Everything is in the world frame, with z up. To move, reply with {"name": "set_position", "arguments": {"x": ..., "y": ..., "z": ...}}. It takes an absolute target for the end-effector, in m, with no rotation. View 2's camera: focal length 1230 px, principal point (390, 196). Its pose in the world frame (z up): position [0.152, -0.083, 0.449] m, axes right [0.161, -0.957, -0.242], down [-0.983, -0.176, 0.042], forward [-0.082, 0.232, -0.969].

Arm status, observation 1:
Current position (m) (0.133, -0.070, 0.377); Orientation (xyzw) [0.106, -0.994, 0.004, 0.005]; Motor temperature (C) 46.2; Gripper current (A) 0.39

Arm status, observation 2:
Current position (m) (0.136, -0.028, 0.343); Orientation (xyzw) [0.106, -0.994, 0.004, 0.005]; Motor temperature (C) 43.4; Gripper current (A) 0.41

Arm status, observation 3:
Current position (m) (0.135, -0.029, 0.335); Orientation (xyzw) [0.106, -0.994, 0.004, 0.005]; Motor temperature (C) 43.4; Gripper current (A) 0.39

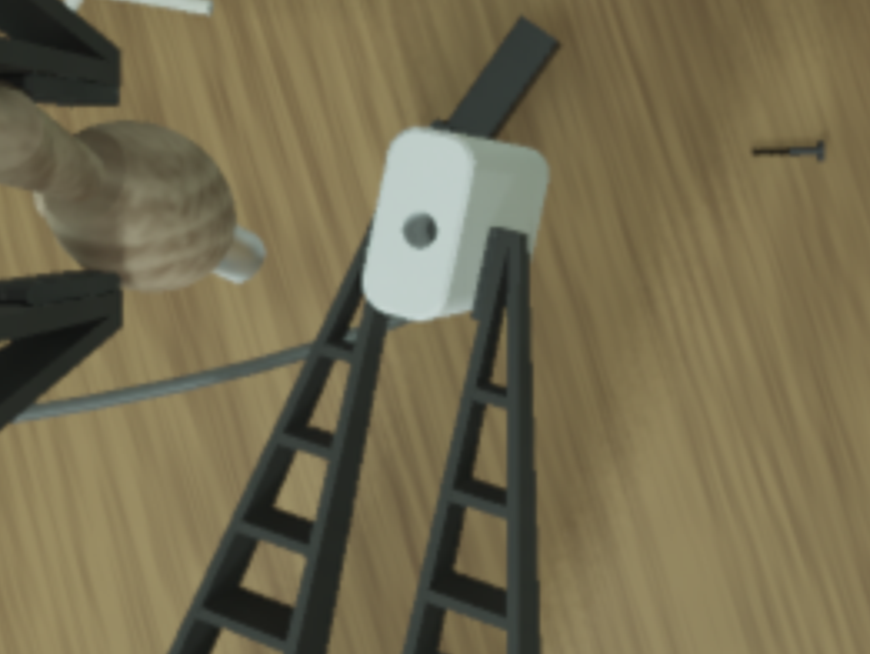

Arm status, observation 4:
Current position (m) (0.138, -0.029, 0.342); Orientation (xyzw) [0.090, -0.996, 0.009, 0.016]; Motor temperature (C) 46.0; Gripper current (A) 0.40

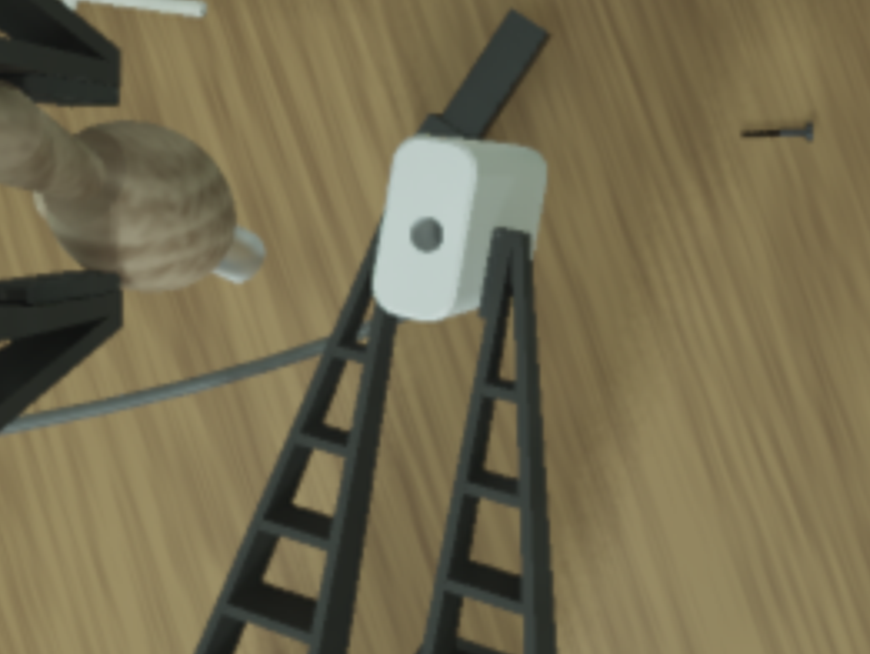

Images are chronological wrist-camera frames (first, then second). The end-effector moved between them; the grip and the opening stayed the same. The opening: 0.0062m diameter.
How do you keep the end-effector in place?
{"name": "set_position", "arguments": {"x": 0.138, "y": -0.029, "z": 0.342}}
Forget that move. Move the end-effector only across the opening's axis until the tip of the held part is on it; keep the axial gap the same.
{"name": "set_position", "arguments": {"x": 0.137, "y": -0.026, "z": 0.342}}
